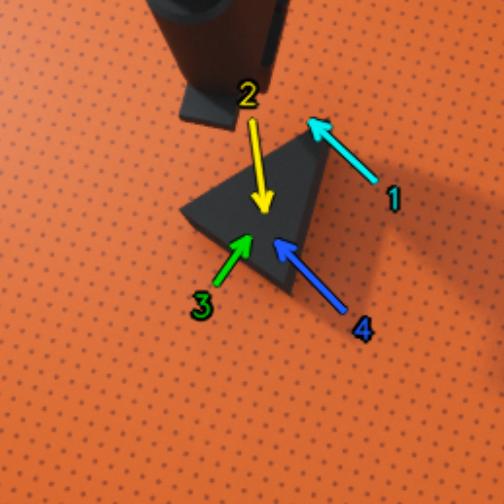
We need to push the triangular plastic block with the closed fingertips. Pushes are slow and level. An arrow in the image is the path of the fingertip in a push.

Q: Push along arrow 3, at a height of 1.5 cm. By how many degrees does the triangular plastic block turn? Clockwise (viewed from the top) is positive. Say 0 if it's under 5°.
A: 0

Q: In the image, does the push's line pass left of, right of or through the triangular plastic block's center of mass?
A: Through it

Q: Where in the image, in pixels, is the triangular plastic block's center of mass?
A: (268, 211)

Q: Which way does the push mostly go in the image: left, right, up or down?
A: up
